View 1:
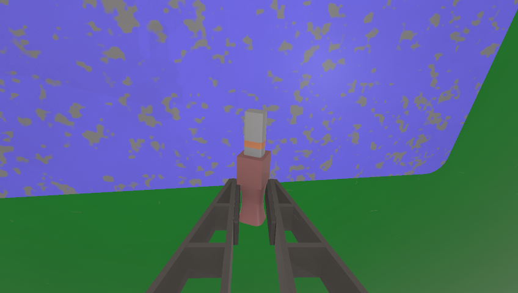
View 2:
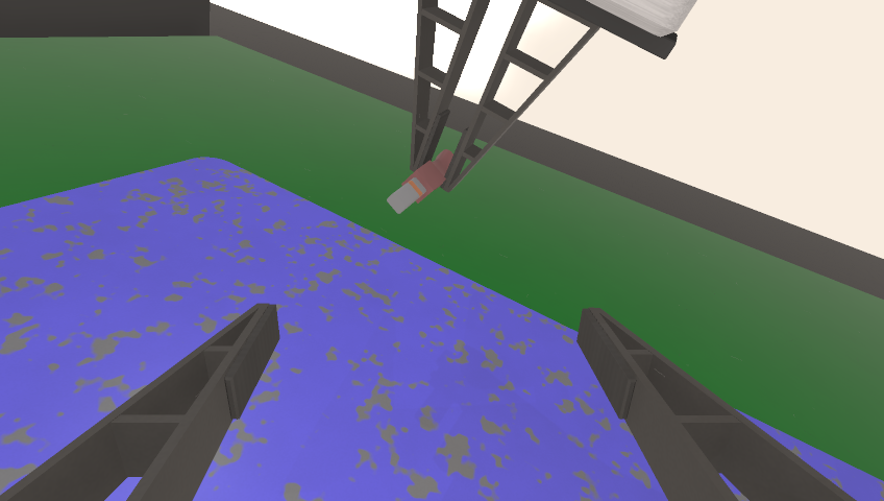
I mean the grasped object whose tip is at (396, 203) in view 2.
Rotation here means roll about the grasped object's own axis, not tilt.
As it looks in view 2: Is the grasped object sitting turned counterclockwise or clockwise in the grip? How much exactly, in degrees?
22.7 degrees clockwise

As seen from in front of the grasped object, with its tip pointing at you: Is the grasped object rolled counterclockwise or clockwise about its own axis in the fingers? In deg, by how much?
22.7 degrees clockwise

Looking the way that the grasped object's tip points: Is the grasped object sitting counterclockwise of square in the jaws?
yes

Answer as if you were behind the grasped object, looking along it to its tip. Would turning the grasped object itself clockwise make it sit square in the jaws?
yes
